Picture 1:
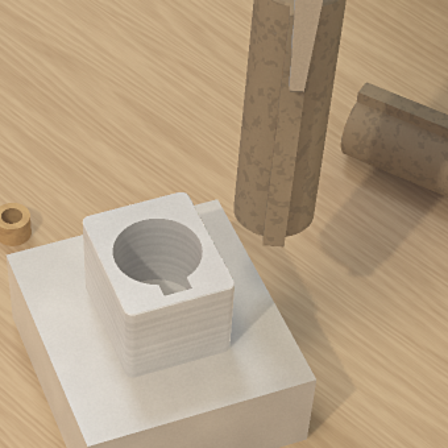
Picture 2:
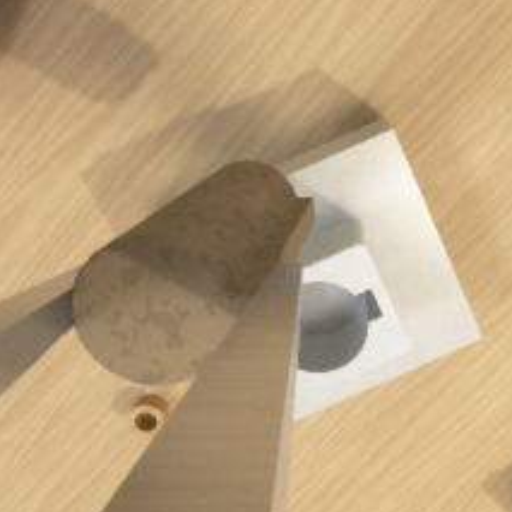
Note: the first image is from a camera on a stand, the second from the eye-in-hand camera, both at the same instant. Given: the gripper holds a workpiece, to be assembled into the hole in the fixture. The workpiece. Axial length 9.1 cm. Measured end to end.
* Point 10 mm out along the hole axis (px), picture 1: (157,230)
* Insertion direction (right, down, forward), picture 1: [0.00, 0.55, 0.83]
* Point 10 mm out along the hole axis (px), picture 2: (318,340)
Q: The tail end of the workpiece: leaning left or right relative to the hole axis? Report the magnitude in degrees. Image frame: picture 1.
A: Right, 1 degree
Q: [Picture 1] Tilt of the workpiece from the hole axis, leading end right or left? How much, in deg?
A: Left, 1 degree
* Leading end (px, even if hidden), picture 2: (250,207)
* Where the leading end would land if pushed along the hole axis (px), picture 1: (273,217)
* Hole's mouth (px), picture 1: (157,251)
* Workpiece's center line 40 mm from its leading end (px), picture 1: (285,118)
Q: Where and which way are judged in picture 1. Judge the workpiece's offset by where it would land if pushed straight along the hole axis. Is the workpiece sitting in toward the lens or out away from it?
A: out
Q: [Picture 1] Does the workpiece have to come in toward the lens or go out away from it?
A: in
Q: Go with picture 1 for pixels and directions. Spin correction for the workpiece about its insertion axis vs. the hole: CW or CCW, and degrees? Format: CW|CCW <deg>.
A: CCW 24
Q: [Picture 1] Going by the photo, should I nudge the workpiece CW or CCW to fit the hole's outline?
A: Nudge it 24° CCW.
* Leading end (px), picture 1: (273,212)
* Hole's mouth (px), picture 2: (319,328)
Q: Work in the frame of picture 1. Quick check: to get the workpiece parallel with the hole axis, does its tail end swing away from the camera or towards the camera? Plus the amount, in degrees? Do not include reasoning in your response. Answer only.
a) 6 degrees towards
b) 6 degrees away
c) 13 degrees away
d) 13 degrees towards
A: a
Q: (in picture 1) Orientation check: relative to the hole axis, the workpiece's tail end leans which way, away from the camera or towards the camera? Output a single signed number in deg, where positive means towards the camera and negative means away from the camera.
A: -6
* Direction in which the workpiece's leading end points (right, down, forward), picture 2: [-0.02, -0.27, 0.96]
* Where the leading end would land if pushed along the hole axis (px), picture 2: (251,206)
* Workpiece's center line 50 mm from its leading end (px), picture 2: (208,252)
